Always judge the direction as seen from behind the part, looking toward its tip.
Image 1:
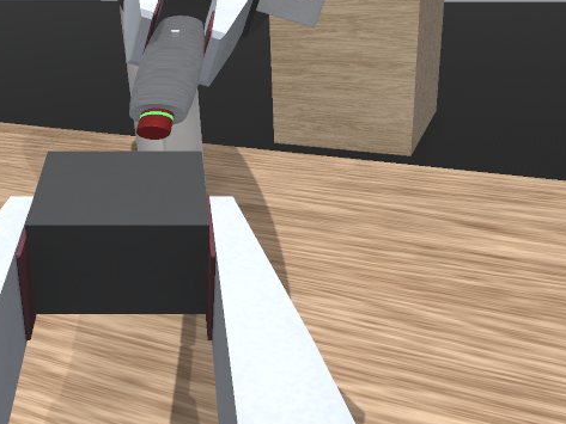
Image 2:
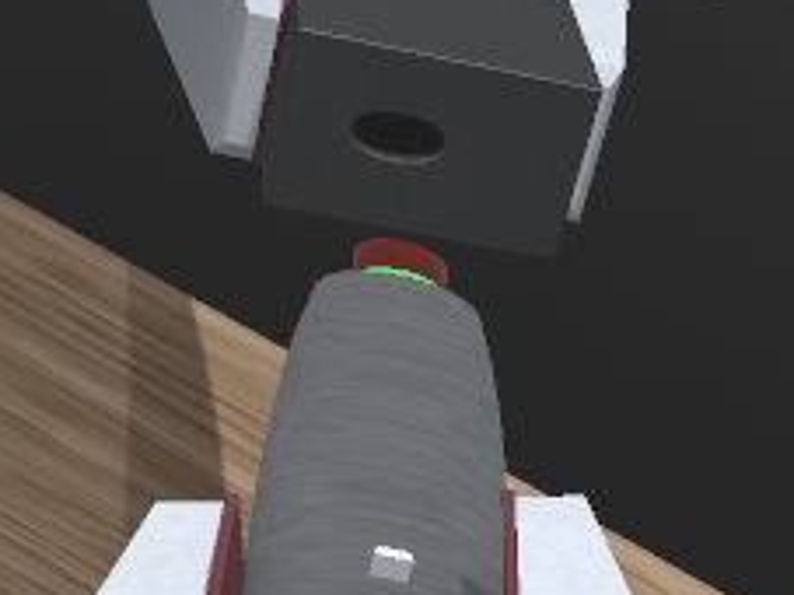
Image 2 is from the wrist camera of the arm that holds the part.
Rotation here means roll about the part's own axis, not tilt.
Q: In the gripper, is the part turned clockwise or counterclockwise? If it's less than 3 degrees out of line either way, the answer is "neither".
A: Clockwise
